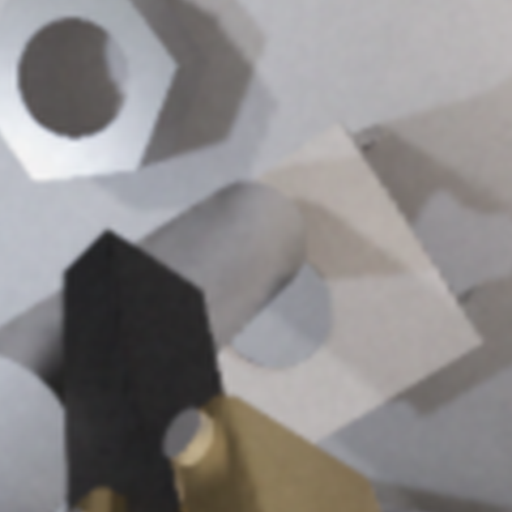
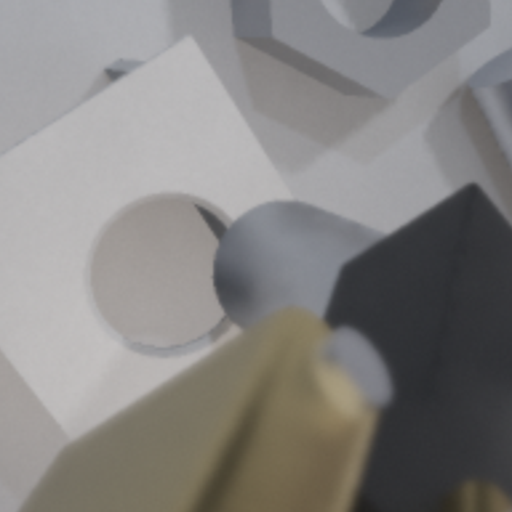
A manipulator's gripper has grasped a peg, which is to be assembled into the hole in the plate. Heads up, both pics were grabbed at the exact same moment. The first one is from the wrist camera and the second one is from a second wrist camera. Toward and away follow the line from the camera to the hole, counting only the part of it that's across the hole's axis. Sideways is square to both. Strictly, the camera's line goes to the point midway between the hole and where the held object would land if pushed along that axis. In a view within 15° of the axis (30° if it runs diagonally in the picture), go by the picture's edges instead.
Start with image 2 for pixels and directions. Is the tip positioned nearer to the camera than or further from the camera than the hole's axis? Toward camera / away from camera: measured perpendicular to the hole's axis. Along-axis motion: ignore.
Further
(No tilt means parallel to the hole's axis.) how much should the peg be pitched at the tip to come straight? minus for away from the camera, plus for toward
+3°
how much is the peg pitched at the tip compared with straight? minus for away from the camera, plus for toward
-3°
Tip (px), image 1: (250, 239)
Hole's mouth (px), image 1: (271, 311)
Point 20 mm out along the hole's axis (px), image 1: (237, 337)
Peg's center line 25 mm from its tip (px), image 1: (203, 275)
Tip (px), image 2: (284, 271)
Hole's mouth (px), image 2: (170, 275)
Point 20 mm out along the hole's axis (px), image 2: (212, 300)
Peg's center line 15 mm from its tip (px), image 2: (316, 289)
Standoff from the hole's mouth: 7.3 mm
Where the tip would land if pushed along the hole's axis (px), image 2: (267, 263)
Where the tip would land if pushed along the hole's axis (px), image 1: (262, 232)
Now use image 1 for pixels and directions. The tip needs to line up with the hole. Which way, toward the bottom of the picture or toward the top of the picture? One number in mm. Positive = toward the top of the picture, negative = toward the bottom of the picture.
-13.9
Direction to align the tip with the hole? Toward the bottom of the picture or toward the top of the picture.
Down
